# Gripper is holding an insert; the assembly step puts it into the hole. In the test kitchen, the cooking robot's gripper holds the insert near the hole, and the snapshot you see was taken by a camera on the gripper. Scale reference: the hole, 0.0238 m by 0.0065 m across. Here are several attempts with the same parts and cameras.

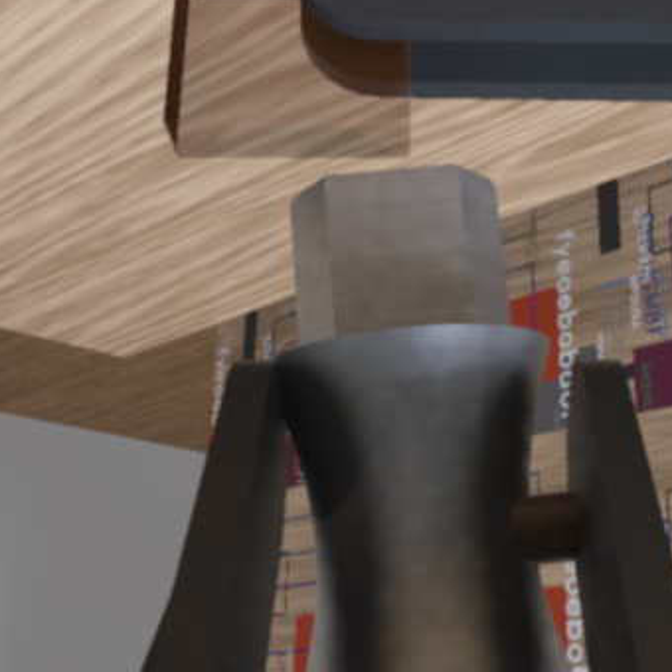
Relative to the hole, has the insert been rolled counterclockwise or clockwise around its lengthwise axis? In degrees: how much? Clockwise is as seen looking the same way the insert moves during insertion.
0 degrees

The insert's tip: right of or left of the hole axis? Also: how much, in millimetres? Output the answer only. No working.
Right, 11.4 mm

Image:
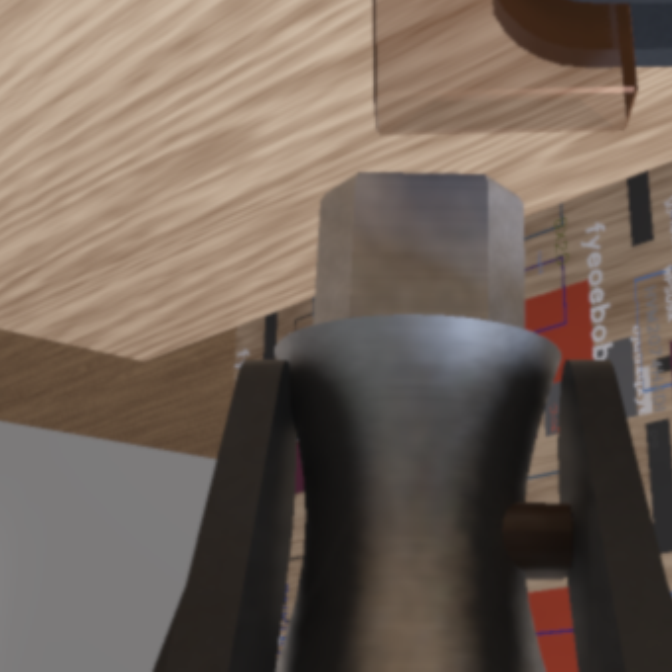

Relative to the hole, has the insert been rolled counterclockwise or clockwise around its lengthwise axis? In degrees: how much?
0 degrees

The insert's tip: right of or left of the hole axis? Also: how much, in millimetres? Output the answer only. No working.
Left, 9.1 mm

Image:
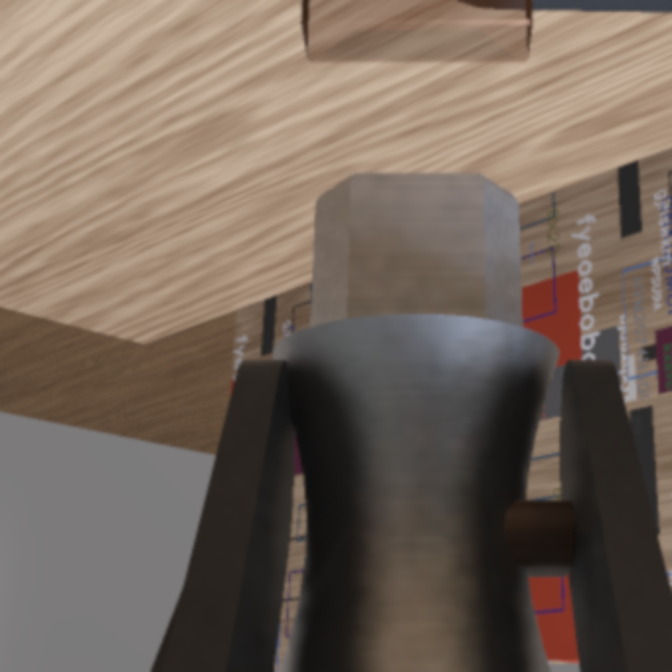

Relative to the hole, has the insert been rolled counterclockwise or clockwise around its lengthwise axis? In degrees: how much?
0 degrees

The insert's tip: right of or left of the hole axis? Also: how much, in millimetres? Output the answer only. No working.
0.0 mm

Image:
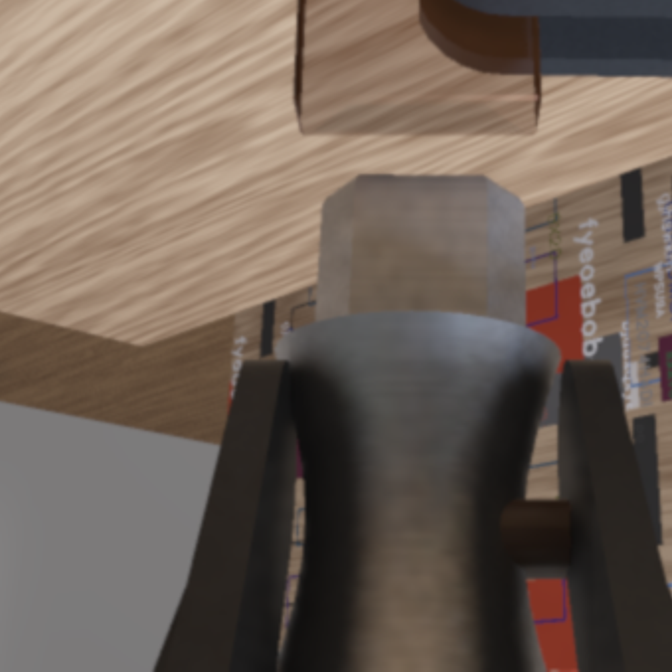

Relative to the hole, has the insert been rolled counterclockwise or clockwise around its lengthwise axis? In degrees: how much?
Counterclockwise, 2 degrees

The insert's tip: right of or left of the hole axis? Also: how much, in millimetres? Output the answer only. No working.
Right, 0.5 mm
